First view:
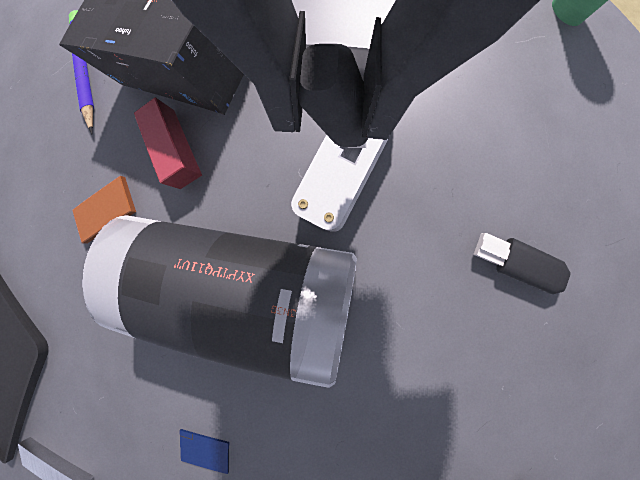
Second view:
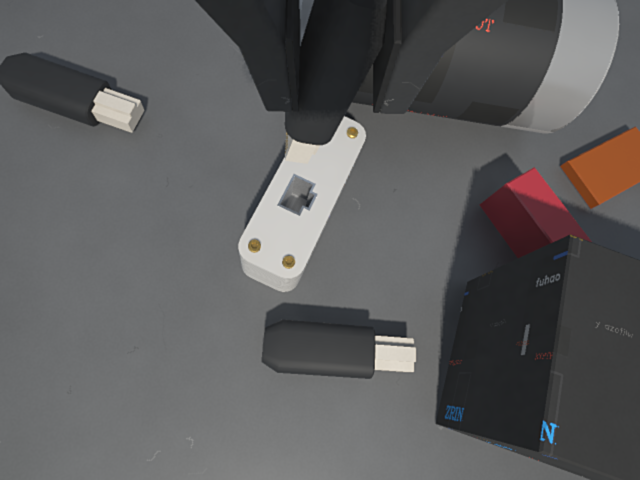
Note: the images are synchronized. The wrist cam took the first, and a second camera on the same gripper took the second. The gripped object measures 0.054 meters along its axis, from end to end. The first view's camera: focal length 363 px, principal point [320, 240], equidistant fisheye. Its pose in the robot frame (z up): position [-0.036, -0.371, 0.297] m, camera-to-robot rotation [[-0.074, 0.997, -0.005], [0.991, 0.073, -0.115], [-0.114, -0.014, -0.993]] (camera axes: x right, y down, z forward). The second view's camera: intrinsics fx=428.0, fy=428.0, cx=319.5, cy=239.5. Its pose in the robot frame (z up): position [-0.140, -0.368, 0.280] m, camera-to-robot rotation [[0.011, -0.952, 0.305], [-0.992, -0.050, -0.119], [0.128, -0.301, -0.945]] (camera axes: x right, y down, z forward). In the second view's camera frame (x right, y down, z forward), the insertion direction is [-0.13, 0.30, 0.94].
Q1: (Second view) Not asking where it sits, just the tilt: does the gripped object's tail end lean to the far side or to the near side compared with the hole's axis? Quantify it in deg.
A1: far side, 2.9°
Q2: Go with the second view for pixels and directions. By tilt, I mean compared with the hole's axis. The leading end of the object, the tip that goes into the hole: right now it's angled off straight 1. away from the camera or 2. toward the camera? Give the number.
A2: 2
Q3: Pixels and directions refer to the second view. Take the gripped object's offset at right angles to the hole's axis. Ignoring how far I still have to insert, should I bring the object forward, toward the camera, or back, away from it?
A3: I should bring it forward.
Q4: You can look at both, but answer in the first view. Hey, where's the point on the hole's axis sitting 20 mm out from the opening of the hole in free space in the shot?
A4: [352, 134]
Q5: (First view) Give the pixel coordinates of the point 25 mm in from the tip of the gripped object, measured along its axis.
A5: [344, 109]
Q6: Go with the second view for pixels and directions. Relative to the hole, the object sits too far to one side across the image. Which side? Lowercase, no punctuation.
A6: left
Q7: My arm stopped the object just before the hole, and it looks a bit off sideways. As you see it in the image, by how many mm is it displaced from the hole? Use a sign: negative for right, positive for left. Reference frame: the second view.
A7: +2.7 mm
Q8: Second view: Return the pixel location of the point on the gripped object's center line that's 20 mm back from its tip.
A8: [314, 102]
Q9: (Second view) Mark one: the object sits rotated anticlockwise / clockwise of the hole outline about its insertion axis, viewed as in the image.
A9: anticlockwise
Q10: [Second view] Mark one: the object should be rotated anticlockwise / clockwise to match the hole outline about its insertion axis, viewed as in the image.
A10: clockwise
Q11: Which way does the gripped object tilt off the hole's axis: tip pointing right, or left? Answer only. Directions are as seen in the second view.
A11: left
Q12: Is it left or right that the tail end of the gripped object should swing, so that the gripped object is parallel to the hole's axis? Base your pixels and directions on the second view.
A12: left
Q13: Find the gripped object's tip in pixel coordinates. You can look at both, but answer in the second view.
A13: [296, 145]
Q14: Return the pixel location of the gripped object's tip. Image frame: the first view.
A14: [358, 132]
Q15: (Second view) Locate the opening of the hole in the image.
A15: [296, 194]
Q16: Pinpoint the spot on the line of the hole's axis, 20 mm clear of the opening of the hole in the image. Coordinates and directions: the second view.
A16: [301, 168]
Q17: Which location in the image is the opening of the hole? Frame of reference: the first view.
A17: [353, 147]
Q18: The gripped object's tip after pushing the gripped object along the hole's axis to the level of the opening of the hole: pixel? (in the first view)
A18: [358, 153]
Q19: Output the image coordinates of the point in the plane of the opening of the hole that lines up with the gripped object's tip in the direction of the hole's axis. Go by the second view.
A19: [290, 188]
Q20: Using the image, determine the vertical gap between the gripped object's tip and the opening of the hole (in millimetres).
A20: 29.9 mm
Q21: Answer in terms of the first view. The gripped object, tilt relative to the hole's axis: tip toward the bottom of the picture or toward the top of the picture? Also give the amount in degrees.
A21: up, 1.3°
